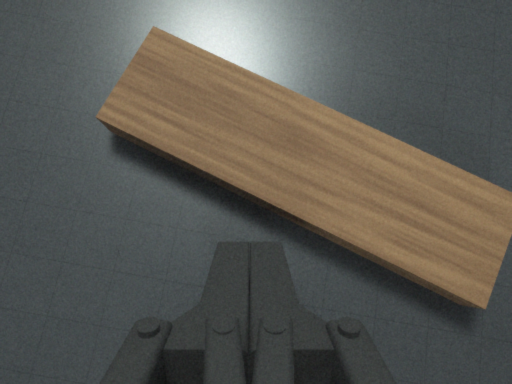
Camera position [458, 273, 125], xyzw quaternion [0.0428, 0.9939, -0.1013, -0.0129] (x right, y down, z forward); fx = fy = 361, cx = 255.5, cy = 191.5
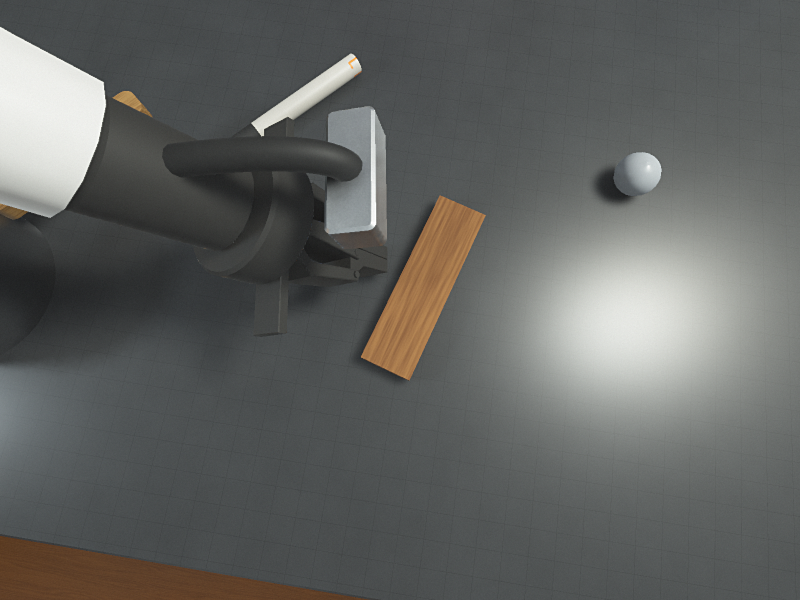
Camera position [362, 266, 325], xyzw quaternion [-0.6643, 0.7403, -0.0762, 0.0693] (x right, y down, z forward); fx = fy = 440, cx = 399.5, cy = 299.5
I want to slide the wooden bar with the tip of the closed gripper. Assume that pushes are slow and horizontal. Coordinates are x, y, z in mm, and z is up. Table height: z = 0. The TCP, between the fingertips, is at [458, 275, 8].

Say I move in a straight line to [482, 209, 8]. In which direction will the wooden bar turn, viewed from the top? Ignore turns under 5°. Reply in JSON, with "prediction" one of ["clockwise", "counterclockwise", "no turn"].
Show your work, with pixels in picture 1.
The push goes from [249, 274] to [165, 87].
In picture 1, it goes mostly up.
The center of mass is at [304, 162].
The push's line passes left of the center of mass.
Pushing up, left of the center of mass, turns it clockwise.
Answer: {"prediction": "clockwise"}
